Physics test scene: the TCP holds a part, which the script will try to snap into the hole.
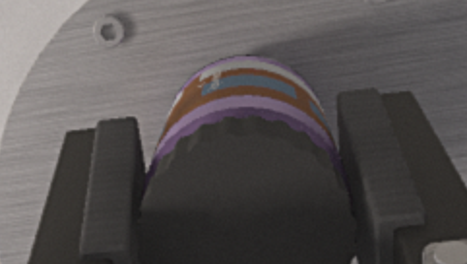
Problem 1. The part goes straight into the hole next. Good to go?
No. Shift the part 1 mm down in the image. Then push it straight in.
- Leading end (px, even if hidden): [245, 133]
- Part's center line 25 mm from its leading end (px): [245, 164]
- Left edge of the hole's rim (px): [166, 134]
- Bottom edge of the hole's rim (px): [244, 211]
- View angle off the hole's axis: 13 deg
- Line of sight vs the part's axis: 13 deg
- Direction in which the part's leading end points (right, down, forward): [0.08, -0.26, 0.96]
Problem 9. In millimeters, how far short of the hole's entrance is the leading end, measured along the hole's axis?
Can't tell exactly from nearly end-on: roughly 0 to 8 mm. A look from the side would help.
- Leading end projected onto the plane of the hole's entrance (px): [245, 128]
